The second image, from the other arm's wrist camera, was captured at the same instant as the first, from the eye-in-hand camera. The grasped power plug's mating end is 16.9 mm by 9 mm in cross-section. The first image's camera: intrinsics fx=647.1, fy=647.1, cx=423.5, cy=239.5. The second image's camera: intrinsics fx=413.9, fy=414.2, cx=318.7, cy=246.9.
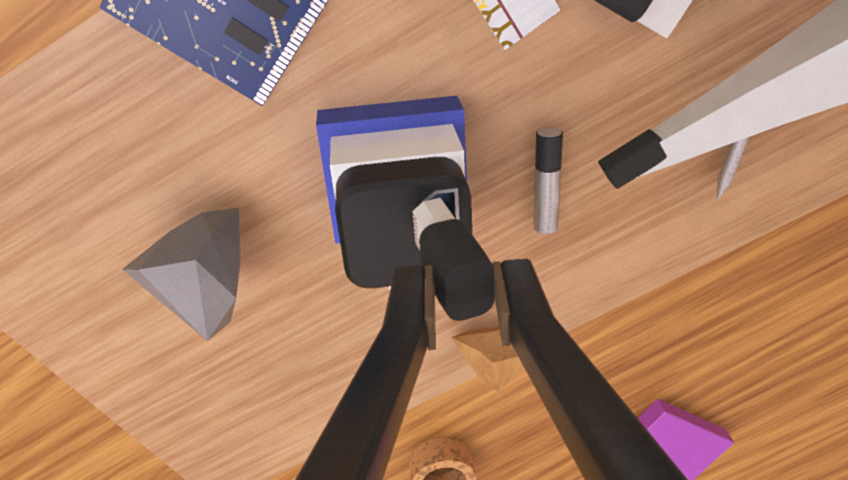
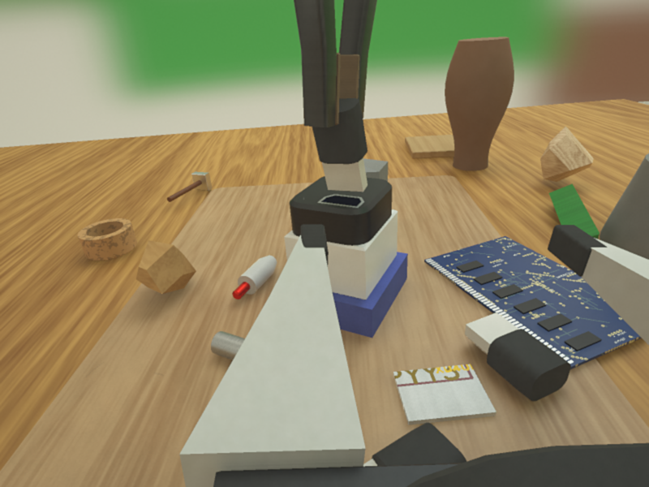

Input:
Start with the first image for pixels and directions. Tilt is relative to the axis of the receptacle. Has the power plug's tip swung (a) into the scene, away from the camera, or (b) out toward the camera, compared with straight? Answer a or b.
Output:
b
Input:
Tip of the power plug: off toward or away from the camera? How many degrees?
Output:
Toward, 5°
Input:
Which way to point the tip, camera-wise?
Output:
Away from the camera.
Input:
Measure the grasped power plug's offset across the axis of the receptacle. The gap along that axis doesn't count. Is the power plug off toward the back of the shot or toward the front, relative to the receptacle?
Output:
Toward the front
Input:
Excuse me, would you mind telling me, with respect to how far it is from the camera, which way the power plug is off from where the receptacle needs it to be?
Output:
Too near the camera
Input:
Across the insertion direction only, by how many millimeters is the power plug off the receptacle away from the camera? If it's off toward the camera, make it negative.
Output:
-1.9 mm
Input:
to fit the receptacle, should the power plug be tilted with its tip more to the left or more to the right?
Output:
right
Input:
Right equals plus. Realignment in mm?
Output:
4.7 mm
